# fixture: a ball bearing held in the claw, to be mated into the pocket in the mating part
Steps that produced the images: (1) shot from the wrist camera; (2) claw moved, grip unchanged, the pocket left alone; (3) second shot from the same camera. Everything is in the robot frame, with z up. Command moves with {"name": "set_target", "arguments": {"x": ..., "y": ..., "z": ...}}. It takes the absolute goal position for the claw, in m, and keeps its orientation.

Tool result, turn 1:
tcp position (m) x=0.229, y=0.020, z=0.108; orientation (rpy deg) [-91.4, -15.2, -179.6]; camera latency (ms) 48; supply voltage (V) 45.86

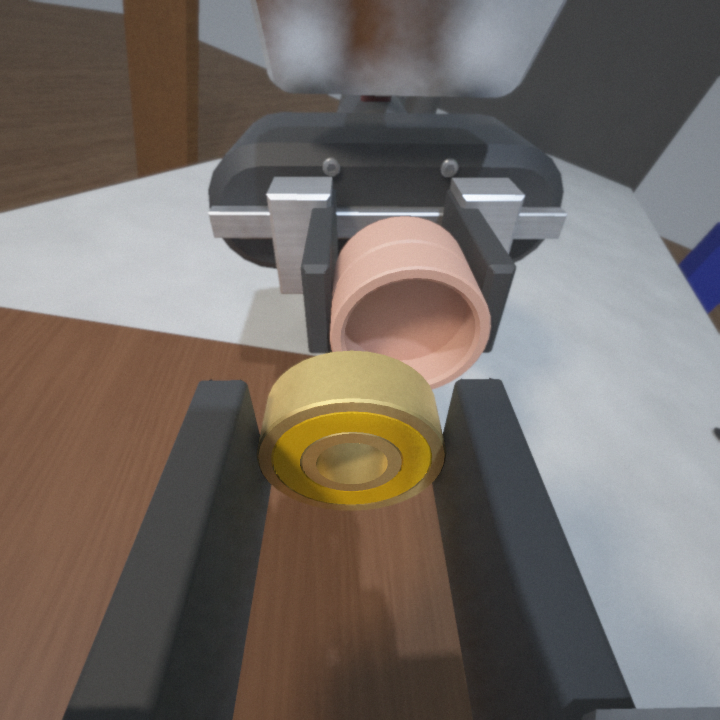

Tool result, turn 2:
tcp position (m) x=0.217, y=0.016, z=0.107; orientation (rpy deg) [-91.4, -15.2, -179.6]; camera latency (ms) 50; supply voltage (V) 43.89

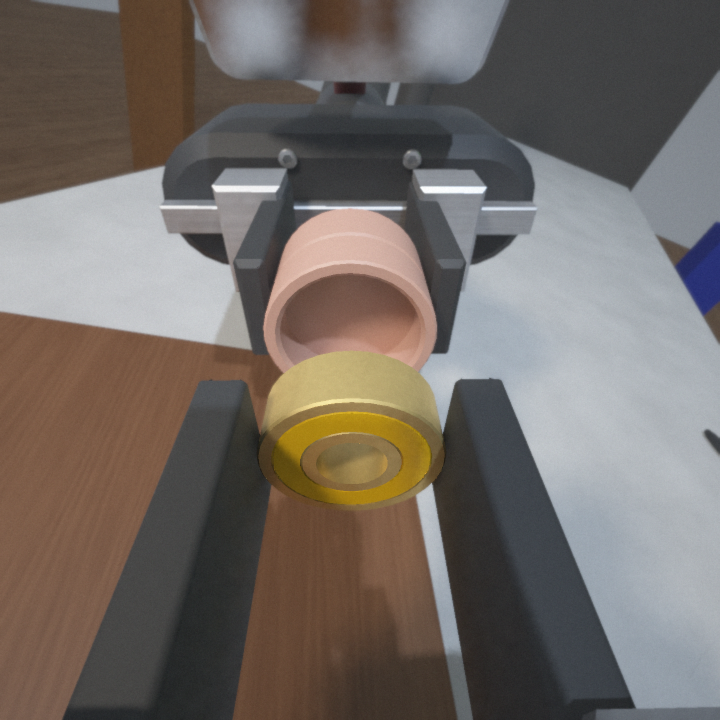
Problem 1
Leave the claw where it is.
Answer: {"name": "set_target", "arguments": {"x": 0.217, "y": 0.016, "z": 0.107}}
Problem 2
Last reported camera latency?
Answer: 50 ms
